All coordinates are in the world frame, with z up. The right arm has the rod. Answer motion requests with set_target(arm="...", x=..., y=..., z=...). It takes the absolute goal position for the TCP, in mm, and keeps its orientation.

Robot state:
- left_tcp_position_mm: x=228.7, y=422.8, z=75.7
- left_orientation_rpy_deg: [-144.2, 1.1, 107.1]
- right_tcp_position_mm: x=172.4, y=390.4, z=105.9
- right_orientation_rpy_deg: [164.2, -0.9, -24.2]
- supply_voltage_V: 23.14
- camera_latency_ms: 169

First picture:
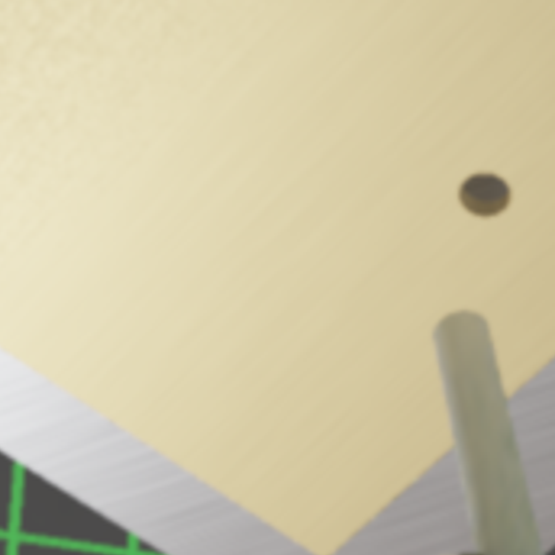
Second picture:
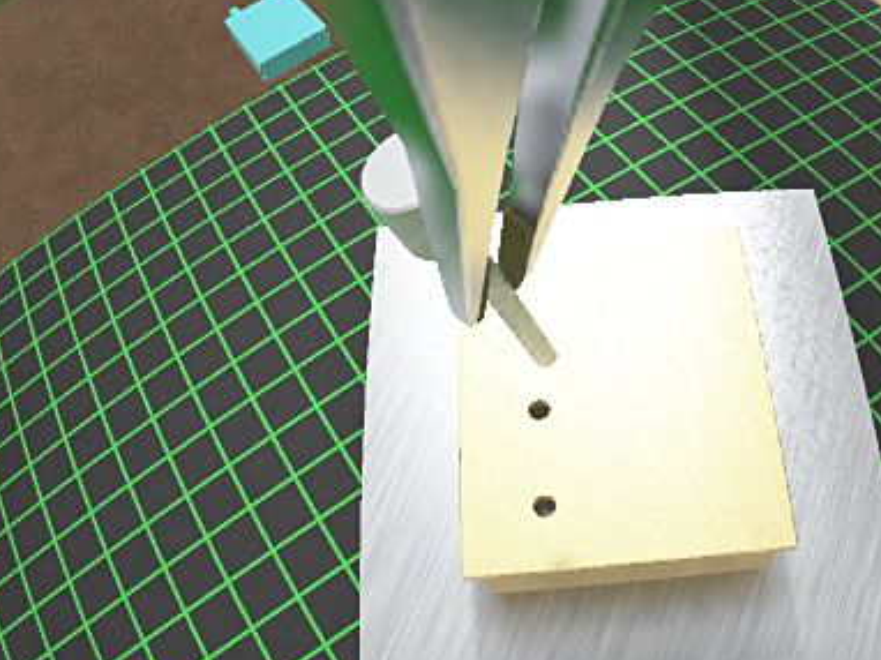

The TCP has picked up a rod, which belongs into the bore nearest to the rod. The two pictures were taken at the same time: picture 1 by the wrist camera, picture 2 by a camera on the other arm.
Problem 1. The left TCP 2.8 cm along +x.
set_target(arm="left", x=256.7, y=422.8, z=75.7)
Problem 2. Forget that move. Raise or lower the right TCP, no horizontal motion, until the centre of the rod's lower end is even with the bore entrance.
set_target(arm="right", x=172.4, y=390.4, z=71.8)
